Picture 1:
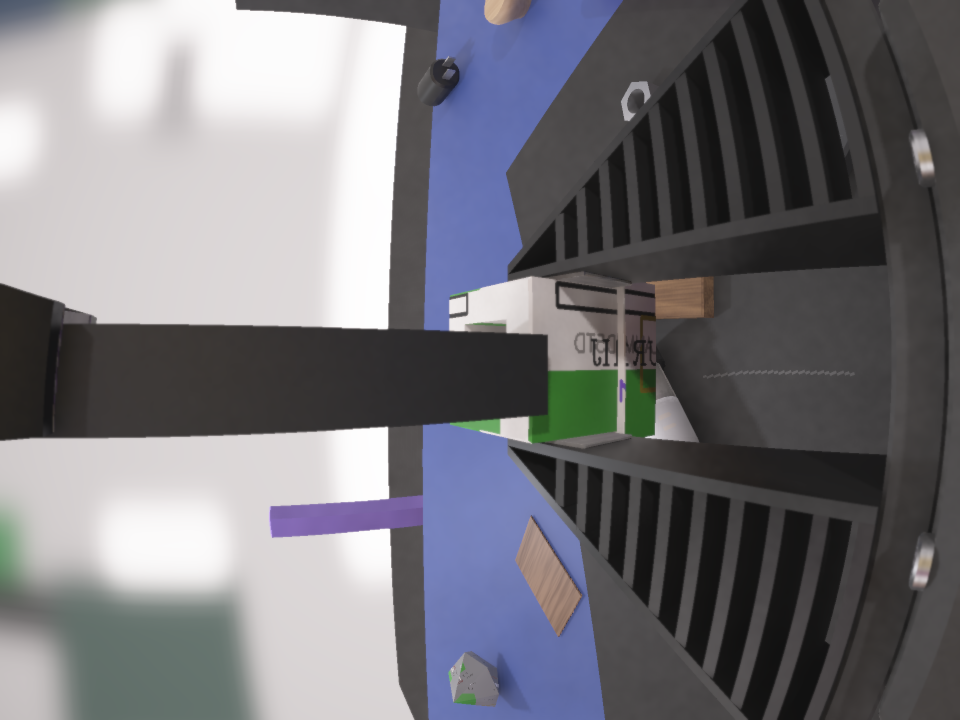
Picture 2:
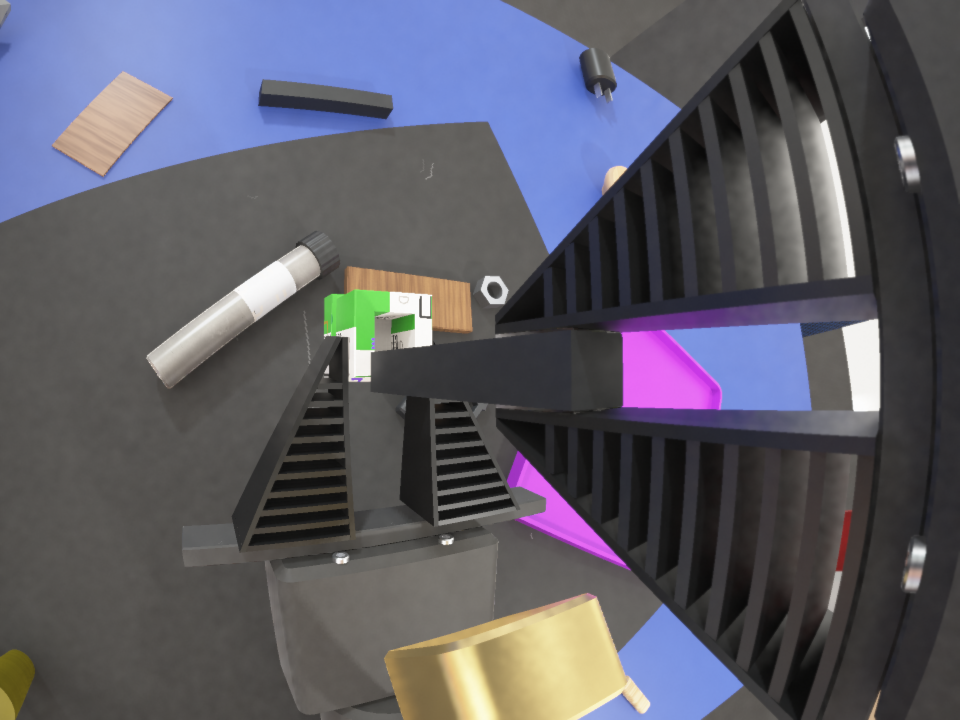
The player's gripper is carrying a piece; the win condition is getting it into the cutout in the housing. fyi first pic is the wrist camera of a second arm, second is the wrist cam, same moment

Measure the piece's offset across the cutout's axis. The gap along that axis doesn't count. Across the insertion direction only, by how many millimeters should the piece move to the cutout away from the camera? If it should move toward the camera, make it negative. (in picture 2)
+3 mm
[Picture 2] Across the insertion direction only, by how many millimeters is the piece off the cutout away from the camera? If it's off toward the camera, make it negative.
-3 mm
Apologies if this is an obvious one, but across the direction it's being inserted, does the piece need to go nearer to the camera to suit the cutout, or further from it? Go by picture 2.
further
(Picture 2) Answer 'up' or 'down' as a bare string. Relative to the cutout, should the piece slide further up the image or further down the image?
up
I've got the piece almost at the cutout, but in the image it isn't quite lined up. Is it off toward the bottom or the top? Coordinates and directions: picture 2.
bottom
